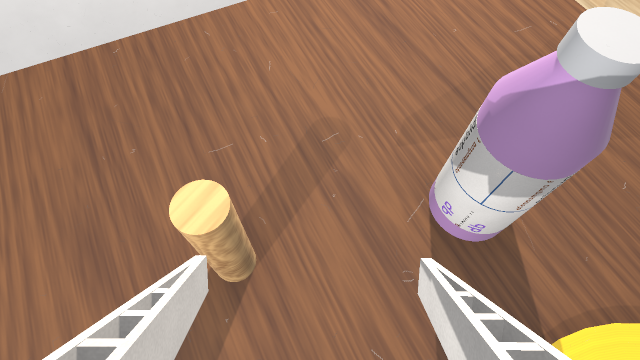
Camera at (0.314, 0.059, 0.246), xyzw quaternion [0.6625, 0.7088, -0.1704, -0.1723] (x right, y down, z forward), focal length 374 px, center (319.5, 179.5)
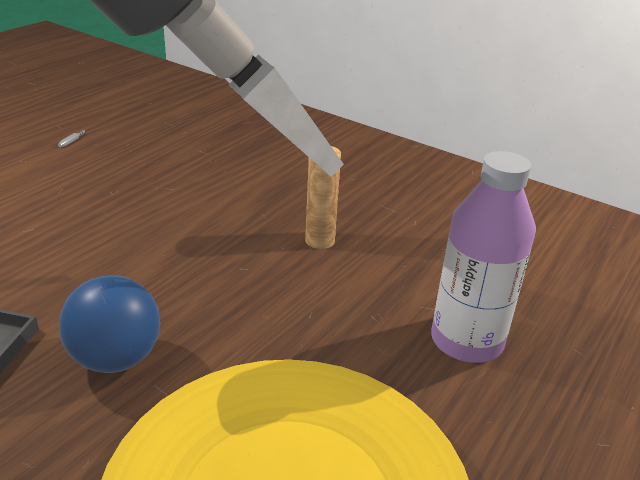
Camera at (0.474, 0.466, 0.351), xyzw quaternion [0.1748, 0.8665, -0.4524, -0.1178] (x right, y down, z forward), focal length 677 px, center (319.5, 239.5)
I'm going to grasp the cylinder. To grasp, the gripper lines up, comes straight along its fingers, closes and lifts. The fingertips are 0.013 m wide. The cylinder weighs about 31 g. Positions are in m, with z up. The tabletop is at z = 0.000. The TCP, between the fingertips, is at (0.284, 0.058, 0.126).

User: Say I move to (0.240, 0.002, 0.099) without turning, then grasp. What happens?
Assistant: The fingers miss it, and close on air.

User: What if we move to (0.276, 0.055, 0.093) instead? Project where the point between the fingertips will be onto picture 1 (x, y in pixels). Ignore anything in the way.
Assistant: (309, 273)

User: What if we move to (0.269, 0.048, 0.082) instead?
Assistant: (294, 262)
